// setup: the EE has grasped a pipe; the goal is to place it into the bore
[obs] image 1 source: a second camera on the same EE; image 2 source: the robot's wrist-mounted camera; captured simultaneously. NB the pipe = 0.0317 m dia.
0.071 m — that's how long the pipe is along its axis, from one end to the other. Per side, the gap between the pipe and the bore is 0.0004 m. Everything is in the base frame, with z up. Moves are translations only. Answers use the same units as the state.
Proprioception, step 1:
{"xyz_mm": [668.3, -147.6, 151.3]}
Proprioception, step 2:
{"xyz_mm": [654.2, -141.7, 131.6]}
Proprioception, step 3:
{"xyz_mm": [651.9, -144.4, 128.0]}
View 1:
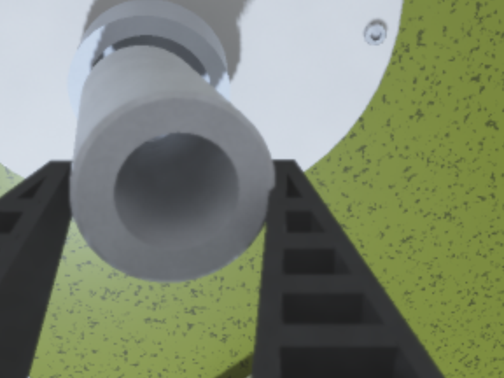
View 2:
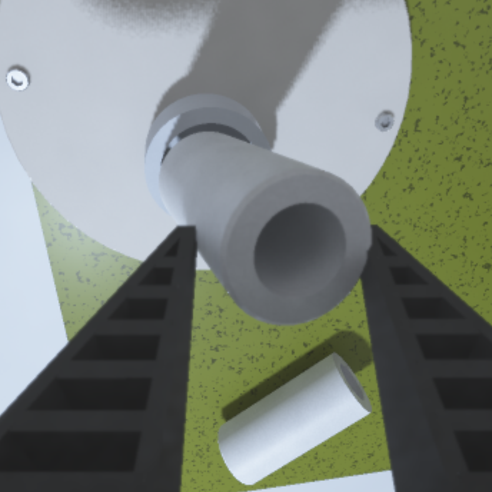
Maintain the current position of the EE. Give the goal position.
[651.9, -144.4, 128.0]
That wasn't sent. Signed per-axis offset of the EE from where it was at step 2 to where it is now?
[-2.3, -2.7, -3.6]
